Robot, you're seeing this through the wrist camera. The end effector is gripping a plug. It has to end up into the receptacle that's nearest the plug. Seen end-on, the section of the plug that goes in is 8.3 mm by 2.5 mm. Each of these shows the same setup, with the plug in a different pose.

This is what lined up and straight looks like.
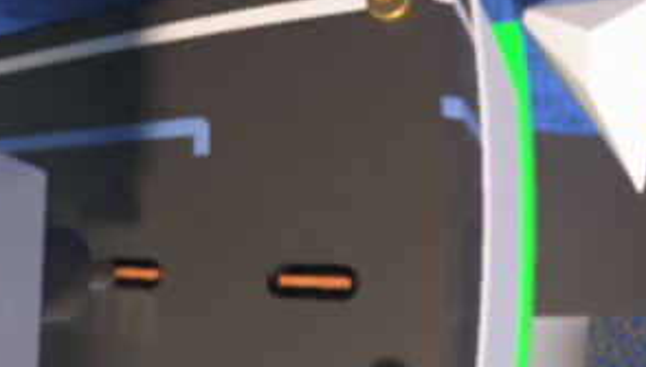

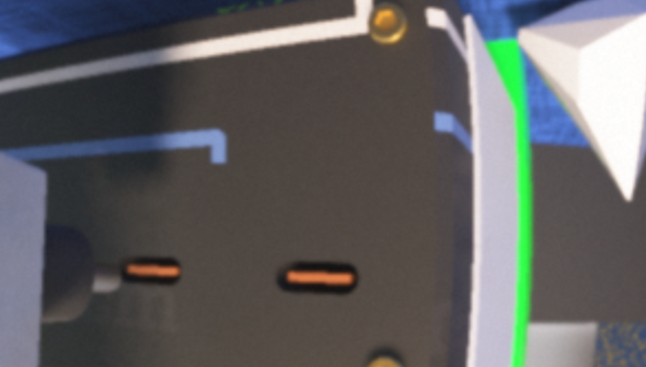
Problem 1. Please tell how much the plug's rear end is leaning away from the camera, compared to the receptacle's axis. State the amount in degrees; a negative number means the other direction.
+1
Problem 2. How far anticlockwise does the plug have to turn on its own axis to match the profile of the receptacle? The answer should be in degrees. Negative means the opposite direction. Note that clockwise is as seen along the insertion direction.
-5
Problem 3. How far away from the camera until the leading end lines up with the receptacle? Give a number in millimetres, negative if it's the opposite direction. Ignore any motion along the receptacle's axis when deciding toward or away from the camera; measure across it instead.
+3
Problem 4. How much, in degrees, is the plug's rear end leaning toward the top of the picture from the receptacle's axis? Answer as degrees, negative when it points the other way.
+1
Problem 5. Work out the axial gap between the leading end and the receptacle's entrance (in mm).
14 mm

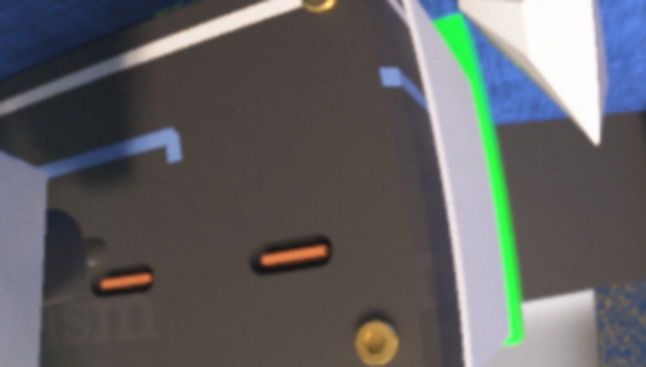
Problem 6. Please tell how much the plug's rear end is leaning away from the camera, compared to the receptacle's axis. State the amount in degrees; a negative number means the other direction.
-2
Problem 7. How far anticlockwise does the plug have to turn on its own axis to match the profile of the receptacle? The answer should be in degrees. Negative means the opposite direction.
+1
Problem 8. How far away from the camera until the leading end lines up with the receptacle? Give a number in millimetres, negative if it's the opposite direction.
+3
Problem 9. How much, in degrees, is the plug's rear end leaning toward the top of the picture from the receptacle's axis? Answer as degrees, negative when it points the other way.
-6
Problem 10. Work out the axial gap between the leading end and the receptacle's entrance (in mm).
11 mm

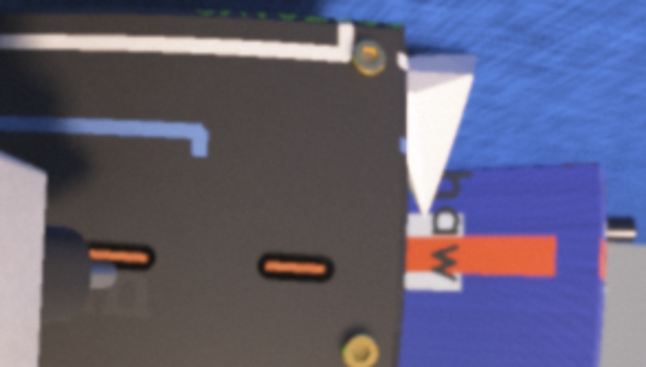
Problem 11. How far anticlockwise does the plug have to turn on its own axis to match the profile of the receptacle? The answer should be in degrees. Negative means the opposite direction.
-1
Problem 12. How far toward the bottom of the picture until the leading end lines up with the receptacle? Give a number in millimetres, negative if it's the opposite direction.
-2
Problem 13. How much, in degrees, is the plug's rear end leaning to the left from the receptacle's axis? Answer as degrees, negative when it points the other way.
+31
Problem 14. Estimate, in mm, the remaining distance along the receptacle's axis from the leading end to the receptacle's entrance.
Hard to tell when looking along the axis: probably 10 to 21 mm. A look from the side would help.

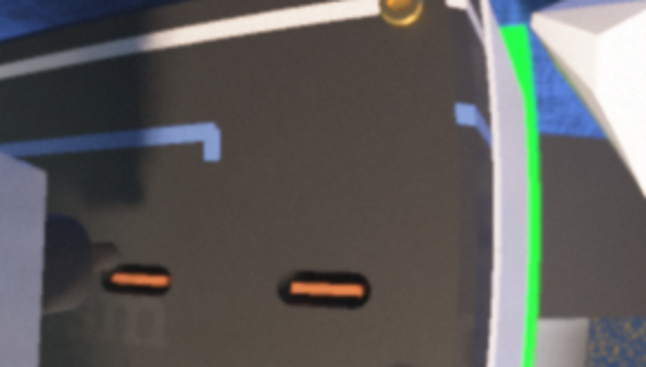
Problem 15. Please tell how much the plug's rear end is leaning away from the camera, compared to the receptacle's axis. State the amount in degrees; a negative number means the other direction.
+1
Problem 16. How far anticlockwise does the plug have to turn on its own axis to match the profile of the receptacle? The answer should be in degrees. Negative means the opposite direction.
0
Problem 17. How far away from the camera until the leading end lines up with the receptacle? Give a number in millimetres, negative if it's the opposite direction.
-1
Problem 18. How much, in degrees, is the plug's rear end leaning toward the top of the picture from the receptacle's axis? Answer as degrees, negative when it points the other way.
-6
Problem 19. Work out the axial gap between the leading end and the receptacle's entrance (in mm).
7 mm

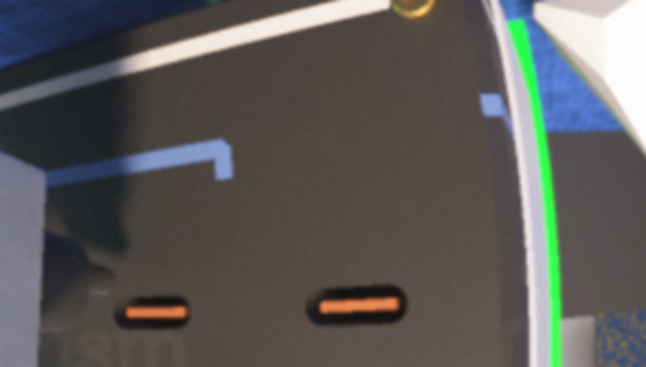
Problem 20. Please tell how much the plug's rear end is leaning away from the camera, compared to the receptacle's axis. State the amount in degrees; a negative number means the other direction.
0
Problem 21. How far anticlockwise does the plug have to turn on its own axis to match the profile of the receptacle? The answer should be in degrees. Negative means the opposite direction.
+18
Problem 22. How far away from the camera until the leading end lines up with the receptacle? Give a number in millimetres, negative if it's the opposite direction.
-5
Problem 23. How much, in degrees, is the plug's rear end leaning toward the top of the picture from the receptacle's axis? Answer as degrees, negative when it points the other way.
0
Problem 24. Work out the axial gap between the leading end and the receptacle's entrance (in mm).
4 mm

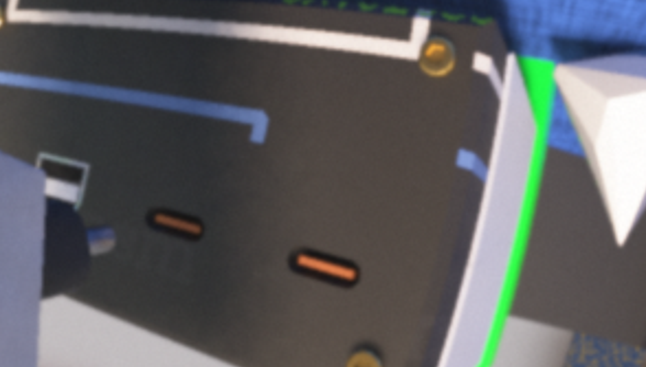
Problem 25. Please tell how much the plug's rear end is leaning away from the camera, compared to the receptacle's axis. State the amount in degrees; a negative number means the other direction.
-1
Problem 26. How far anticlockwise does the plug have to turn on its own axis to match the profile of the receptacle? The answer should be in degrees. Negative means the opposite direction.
-23
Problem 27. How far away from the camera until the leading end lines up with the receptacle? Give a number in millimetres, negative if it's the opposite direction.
+4
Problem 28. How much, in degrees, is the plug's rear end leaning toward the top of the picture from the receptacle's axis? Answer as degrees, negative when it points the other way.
-10
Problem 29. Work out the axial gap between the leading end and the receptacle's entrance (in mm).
22 mm
